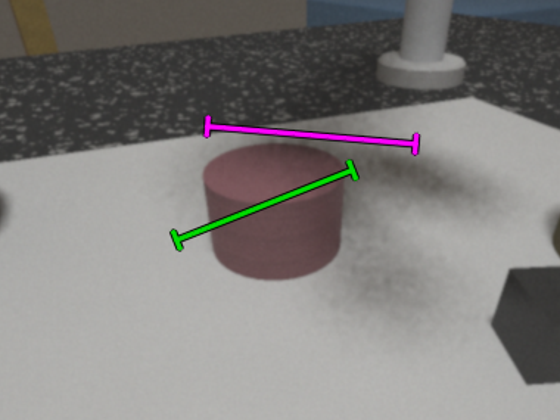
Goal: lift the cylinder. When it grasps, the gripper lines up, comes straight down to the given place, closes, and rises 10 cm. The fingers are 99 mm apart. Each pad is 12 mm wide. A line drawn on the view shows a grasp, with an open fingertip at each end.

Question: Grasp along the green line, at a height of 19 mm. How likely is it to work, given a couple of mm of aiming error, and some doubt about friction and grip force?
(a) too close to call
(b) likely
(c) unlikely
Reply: b
